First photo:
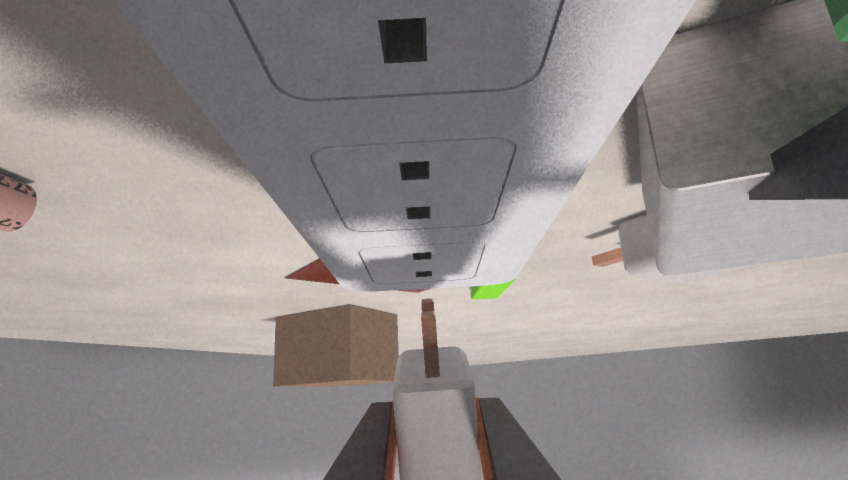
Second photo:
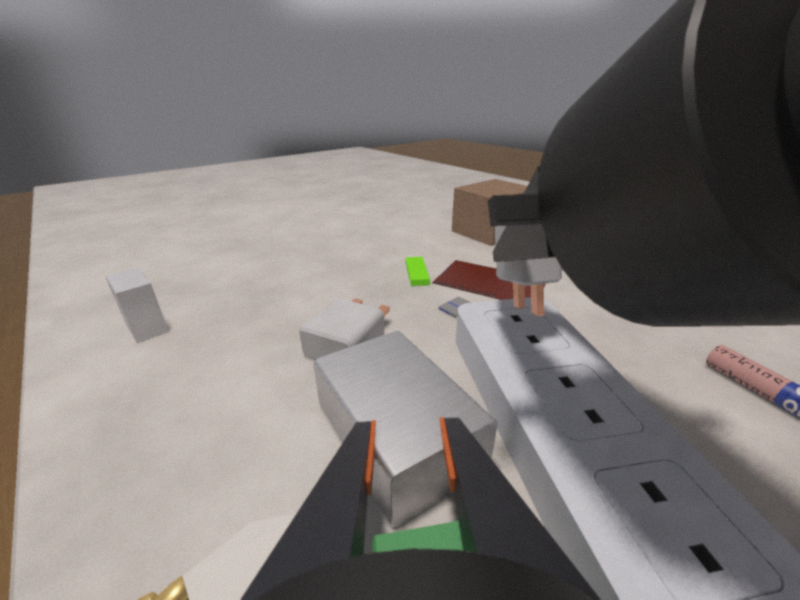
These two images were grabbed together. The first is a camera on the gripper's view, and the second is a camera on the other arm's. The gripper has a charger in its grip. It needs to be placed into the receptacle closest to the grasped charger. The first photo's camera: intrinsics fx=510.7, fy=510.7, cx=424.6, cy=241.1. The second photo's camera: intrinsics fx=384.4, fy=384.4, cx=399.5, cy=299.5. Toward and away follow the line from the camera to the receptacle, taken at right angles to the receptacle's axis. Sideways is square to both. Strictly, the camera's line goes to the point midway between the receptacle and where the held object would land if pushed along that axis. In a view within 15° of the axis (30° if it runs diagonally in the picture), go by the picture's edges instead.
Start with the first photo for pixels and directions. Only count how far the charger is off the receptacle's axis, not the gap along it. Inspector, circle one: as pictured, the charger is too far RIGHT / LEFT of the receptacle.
Right
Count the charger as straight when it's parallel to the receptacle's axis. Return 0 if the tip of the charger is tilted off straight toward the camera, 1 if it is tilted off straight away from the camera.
0
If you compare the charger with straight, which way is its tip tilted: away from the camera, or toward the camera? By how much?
Toward the camera, 21 degrees
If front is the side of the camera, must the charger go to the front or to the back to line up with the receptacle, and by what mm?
To the back, 2 mm.
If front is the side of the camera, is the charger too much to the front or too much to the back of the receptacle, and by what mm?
Too much to the front, 2 mm.
